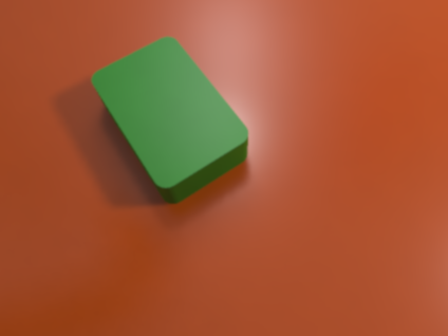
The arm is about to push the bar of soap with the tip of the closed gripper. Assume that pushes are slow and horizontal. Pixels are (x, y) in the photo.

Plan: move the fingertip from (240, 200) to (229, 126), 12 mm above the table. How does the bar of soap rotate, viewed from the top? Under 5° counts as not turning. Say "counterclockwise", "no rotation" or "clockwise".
counterclockwise

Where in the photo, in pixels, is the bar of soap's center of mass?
(170, 116)

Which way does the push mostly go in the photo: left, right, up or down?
up
